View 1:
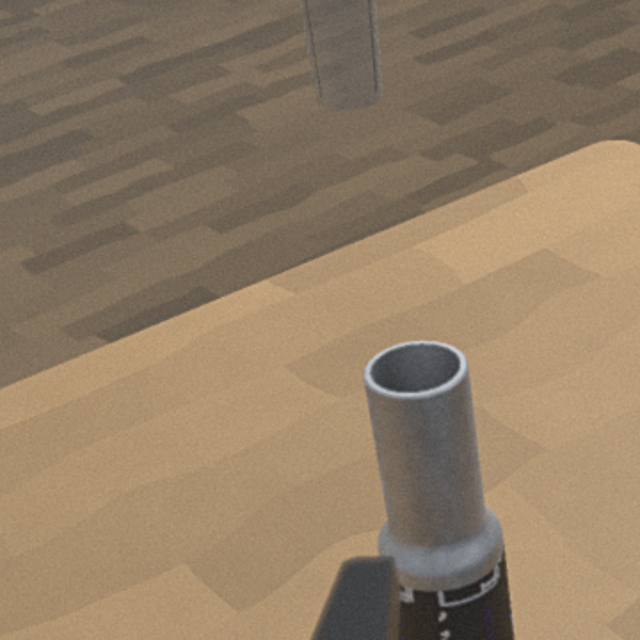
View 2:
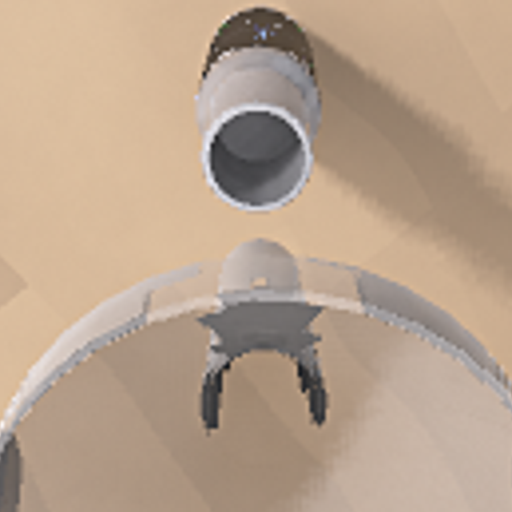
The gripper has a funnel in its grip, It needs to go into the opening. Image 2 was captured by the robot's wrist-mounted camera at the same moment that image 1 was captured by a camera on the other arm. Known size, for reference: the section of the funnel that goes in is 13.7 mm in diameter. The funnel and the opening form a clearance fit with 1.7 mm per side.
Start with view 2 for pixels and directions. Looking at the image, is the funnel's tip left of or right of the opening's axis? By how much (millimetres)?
right, 1 mm
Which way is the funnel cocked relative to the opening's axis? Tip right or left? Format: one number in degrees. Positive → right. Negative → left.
-1
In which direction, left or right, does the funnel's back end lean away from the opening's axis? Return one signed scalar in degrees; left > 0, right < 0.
-1
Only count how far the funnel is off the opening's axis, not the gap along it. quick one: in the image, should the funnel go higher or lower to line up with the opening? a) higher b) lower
a
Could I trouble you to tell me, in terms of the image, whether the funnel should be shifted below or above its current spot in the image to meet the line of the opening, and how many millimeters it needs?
Above, 4 mm
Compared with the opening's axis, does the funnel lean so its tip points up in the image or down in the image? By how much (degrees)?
down, 2 degrees
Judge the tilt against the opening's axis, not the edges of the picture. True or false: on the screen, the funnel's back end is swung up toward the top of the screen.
True
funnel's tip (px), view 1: [349, 96]
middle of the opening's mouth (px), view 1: [415, 367]
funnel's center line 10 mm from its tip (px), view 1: [342, 36]
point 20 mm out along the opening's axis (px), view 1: [401, 273]
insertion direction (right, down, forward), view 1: [0.07, 0.78, 0.62]
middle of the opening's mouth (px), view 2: [256, 158]
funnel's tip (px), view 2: [259, 276]
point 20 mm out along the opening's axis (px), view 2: [256, 186]
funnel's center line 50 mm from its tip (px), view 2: [263, 406]
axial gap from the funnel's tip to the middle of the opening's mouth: 54 mm
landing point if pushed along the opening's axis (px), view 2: [261, 182]
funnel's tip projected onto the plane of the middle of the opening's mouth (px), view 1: [392, 372]
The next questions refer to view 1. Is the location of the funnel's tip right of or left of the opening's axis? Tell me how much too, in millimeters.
left, 4 mm
